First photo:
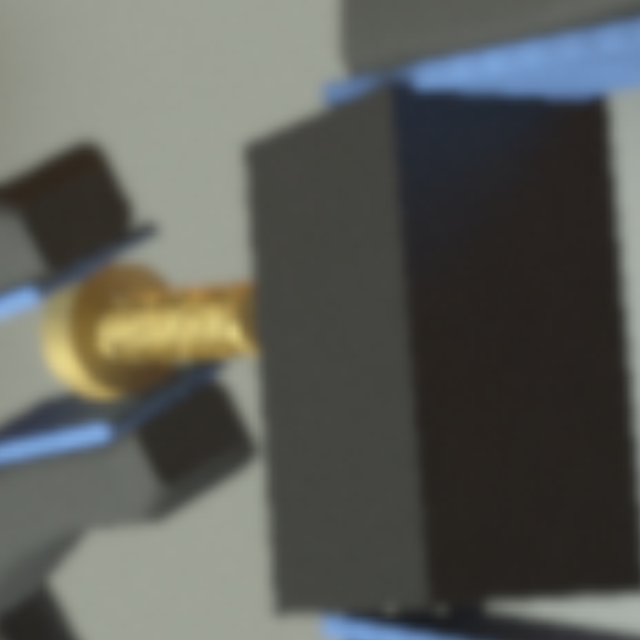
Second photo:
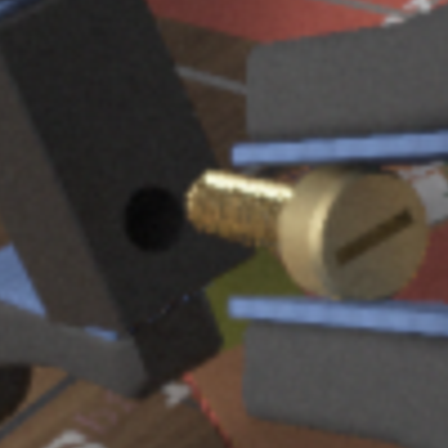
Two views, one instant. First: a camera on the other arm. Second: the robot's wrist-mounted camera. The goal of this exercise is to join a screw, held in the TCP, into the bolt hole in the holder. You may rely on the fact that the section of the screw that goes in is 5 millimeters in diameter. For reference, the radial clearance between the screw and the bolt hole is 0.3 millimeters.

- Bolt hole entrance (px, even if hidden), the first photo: (343, 271)
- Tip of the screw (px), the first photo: (263, 317)
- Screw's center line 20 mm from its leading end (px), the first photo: (111, 329)
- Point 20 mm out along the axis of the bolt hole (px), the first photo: (185, 321)
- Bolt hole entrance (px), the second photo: (153, 219)
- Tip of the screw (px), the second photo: (214, 202)
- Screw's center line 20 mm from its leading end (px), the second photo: (356, 233)
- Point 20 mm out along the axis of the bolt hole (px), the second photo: (275, 219)
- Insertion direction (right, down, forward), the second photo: [-0.40, -0.02, 0.92]
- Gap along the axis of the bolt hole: 1.1 cm
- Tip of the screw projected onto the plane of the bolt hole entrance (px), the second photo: (153, 203)
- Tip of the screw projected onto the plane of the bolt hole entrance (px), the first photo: (352, 290)
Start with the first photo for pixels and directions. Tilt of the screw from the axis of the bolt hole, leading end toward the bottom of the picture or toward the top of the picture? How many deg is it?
Down, 7°
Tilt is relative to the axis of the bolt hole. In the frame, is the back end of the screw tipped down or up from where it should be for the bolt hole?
up
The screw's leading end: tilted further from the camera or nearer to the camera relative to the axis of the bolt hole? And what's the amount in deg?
Further, 1°
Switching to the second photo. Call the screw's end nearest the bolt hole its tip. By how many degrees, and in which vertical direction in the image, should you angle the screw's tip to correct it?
7° down
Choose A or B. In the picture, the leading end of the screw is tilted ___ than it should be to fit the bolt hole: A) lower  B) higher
B
